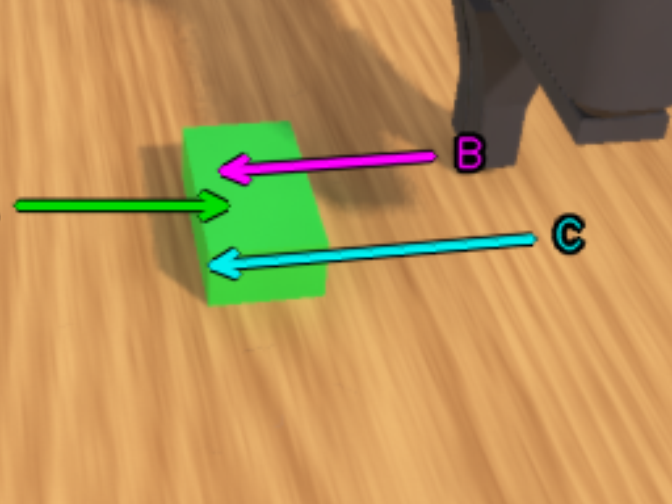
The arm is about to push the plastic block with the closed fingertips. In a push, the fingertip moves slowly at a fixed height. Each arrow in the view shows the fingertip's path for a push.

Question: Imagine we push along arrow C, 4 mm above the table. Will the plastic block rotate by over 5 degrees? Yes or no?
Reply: Yes
